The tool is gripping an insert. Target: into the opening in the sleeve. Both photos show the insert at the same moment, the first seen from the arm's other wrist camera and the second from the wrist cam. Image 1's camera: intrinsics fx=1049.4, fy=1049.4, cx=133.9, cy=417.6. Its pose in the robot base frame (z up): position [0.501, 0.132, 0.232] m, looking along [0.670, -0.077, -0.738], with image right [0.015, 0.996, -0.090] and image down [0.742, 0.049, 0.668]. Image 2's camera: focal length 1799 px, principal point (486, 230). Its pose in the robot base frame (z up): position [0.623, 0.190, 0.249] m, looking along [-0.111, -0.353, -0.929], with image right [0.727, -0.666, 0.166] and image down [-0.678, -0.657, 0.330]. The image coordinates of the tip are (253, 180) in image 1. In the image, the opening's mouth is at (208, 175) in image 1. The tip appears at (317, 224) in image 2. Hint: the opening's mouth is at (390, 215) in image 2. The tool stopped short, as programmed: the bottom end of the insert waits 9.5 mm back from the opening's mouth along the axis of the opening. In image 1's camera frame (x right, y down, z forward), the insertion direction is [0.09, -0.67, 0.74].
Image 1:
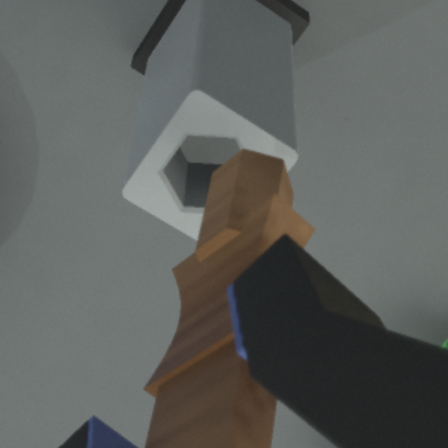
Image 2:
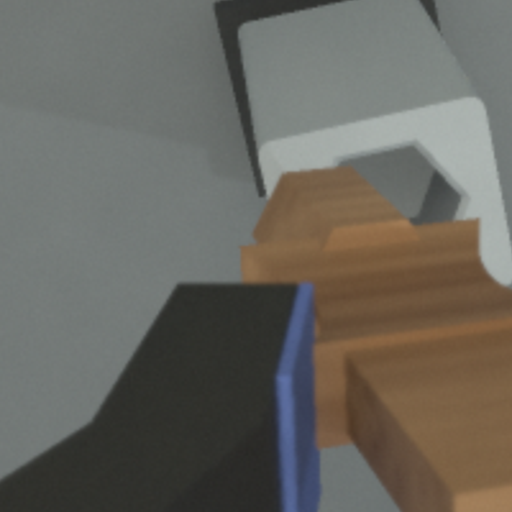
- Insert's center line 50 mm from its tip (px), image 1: (212, 404)
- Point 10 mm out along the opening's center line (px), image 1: (206, 204)
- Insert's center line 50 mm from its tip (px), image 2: (479, 405)
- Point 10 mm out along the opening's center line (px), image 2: (401, 246)
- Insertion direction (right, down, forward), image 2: [-0.17, -0.33, 0.93]
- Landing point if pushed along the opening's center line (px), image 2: (310, 195)
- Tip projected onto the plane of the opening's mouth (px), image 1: (254, 153)
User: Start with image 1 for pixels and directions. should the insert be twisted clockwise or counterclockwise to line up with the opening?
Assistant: counterclockwise
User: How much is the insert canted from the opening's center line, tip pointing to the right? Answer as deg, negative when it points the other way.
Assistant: 5.7
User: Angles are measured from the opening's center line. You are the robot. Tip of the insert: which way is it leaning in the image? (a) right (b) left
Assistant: a
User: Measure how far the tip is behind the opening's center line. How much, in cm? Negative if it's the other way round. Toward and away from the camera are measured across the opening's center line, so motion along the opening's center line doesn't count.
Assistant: -0.44
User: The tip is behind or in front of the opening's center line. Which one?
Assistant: In front
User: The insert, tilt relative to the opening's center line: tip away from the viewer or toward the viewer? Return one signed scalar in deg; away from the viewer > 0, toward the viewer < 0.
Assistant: -8.7
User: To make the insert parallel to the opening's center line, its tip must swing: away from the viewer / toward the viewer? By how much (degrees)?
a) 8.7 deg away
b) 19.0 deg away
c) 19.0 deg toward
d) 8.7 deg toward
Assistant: a
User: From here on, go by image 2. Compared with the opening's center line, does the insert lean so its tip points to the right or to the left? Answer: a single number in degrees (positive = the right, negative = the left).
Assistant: -10.3
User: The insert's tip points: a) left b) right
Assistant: a
